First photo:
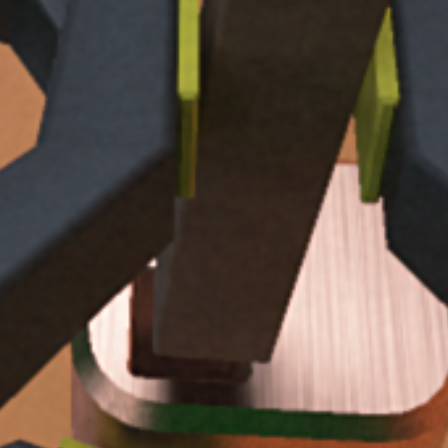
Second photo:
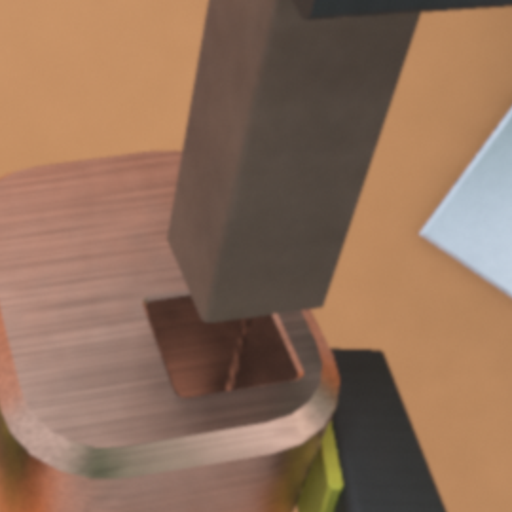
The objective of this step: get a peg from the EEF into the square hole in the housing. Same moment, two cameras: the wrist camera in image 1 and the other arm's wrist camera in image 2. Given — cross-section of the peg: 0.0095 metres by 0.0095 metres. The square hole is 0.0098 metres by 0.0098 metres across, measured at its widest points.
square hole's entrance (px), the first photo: (190, 322)
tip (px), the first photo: (211, 304)
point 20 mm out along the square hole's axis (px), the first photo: (203, 193)
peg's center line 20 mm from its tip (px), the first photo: (244, 176)
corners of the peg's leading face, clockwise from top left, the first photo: (155, 247), (268, 256), (271, 365), (152, 356)
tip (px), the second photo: (242, 272)
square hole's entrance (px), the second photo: (220, 336)
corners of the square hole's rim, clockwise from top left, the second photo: (144, 299), (259, 282), (302, 376), (179, 396)
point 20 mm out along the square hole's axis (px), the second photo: (267, 146)
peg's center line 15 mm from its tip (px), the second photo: (283, 111)
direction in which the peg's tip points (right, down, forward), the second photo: [-0.02, 0.69, 0.72]
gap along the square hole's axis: 0.006 m
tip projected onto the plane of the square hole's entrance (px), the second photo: (231, 319)
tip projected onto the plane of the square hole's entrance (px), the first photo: (207, 338)
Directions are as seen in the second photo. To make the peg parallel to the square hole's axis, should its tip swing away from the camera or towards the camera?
away
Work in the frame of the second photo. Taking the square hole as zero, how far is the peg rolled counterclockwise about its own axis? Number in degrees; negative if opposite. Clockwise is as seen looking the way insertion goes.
0.0
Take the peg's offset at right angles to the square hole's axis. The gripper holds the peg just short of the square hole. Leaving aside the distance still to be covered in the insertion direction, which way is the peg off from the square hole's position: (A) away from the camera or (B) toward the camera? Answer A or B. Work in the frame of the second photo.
A
